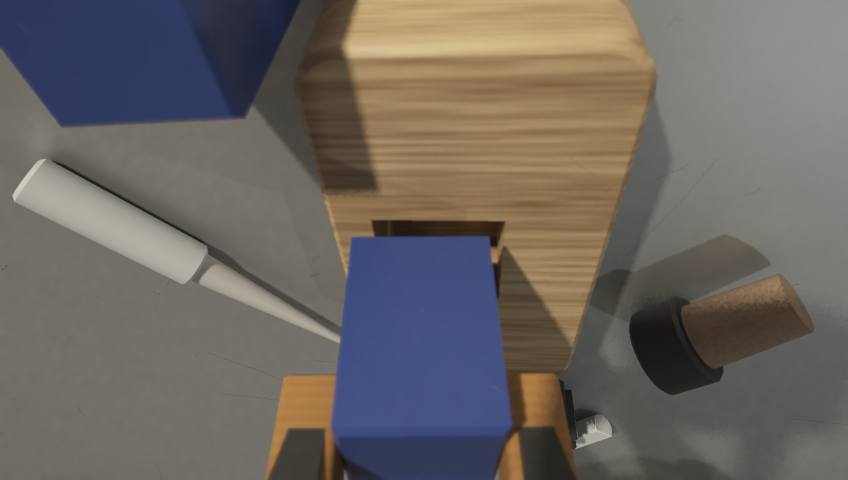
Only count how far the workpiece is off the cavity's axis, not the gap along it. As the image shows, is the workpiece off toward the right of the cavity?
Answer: No
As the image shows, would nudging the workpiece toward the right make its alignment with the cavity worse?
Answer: No
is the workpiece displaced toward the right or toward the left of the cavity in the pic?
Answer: toward the left
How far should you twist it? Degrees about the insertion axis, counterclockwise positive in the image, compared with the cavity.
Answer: +4
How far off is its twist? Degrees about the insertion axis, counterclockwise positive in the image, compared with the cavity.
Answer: -4
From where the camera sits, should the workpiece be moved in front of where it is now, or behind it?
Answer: behind
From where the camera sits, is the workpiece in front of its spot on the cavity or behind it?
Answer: in front
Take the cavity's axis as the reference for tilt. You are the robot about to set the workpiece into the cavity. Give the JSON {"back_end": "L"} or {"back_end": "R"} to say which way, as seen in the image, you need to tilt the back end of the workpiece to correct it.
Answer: {"back_end": "L"}
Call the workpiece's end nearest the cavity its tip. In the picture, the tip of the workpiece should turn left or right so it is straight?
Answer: right
